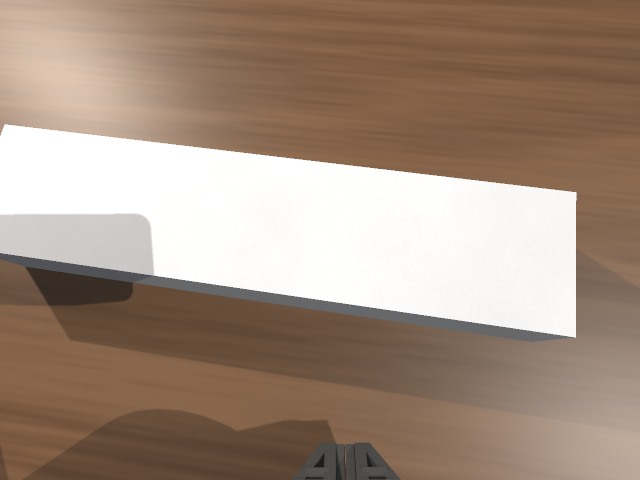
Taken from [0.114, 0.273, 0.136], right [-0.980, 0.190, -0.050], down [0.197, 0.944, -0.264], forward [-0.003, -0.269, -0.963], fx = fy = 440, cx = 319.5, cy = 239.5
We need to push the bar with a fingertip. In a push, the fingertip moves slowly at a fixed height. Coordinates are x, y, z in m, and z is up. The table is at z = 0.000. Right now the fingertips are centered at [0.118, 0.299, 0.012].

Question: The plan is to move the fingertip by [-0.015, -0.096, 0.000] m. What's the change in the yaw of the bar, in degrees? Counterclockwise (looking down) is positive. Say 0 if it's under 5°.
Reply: 40

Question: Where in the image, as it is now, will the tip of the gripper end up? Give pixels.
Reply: [330, 128]

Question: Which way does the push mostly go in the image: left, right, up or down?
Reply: up
